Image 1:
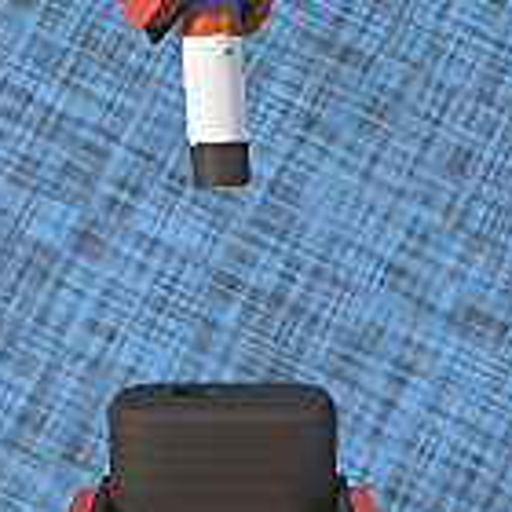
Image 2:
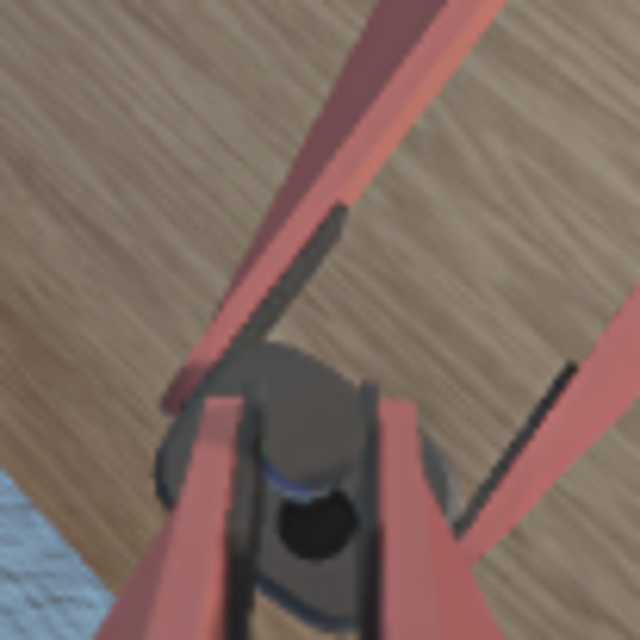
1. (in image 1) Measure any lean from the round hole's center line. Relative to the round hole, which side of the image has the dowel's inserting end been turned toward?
Right

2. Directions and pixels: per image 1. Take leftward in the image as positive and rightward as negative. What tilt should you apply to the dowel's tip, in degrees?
3.4°

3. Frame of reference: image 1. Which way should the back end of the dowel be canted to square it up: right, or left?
It should be canted right.

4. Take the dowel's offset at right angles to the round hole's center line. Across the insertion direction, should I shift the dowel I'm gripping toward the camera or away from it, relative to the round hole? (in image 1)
I should shift it away from the camera.

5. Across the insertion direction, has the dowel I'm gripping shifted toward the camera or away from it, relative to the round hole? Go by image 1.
It has shifted toward the camera.

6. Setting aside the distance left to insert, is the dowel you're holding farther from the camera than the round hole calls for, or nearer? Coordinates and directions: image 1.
Nearer

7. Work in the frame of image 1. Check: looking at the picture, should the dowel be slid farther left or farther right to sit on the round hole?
Farther left
